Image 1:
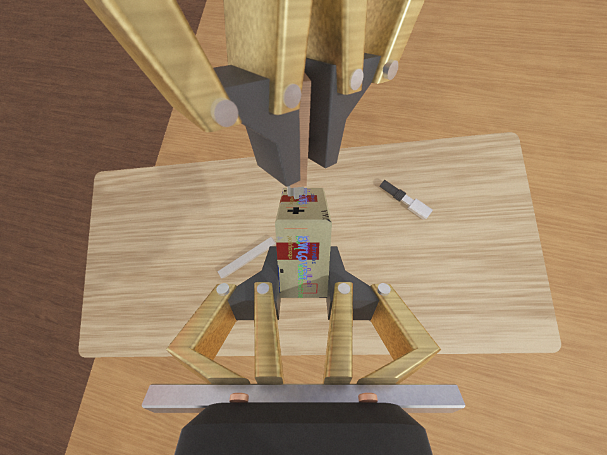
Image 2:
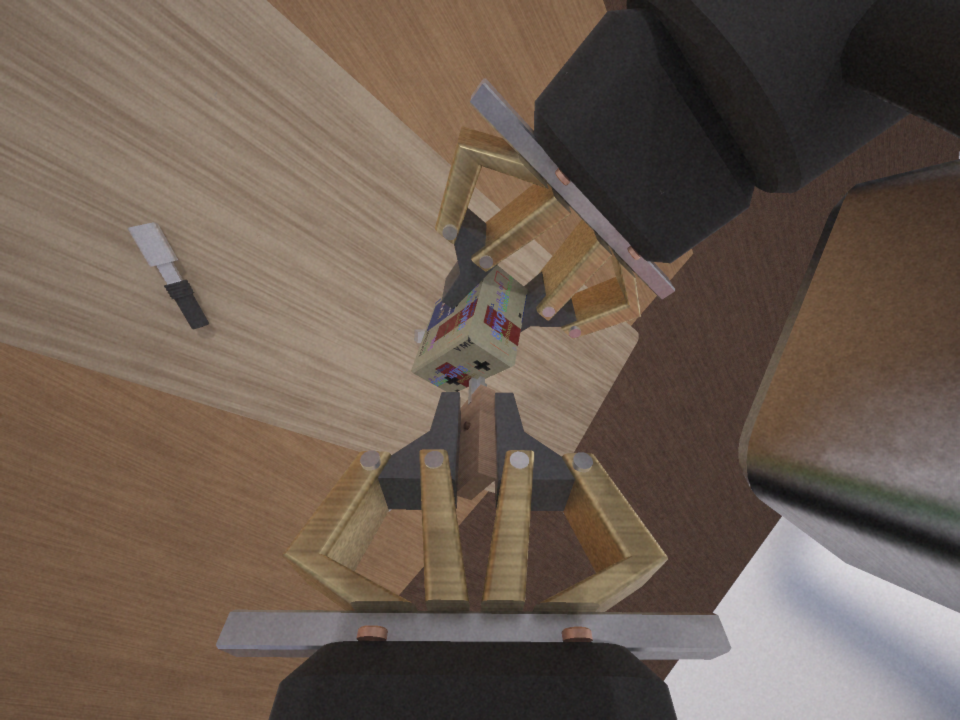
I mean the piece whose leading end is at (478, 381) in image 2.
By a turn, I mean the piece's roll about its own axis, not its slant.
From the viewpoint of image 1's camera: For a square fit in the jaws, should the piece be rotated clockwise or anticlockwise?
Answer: anticlockwise

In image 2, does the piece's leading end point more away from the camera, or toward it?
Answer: away

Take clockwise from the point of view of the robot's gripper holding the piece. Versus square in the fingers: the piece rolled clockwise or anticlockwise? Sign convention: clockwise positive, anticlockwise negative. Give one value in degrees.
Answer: +29.8

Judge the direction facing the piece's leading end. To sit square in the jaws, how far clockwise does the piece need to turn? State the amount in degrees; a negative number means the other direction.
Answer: +29.8
